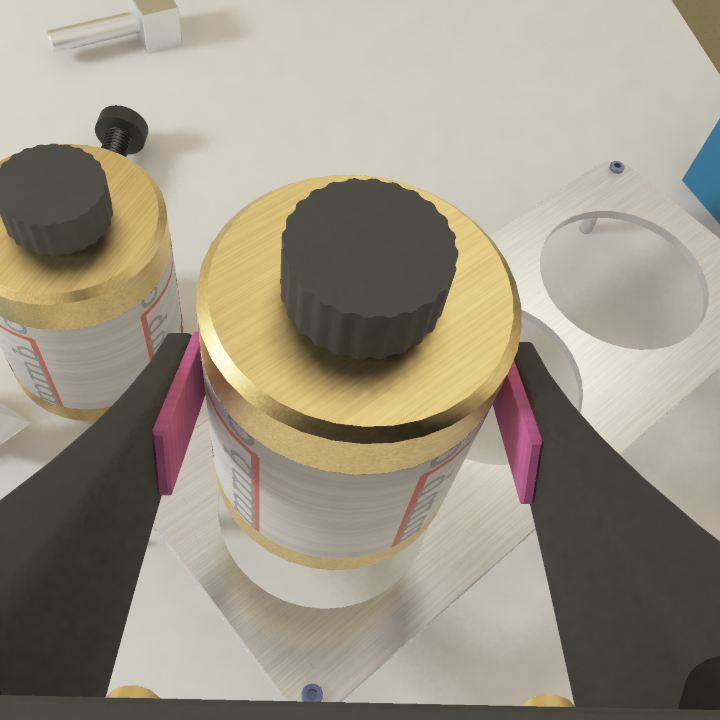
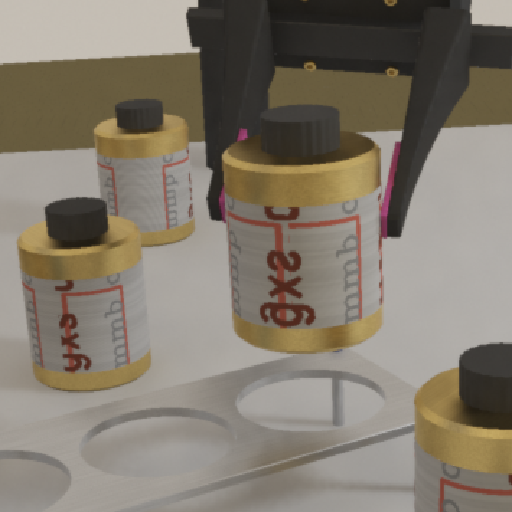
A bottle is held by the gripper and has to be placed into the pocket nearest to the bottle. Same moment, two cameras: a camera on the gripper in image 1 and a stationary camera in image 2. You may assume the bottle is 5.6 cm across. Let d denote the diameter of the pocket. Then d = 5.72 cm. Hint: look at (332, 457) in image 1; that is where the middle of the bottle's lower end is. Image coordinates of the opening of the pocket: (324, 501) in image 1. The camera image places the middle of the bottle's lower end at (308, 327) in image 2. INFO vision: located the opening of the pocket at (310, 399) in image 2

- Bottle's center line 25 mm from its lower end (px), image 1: (341, 409)
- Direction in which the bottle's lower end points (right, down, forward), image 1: [-0.10, 0.52, 0.85]
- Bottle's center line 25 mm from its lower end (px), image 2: (305, 263)
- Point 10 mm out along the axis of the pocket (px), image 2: (309, 375)
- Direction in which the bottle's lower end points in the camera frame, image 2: [0.06, 0.91, 0.40]
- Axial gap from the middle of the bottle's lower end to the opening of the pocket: 29.4 mm
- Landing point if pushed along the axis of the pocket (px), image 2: (310, 398)
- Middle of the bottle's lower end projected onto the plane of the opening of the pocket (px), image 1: (324, 503)
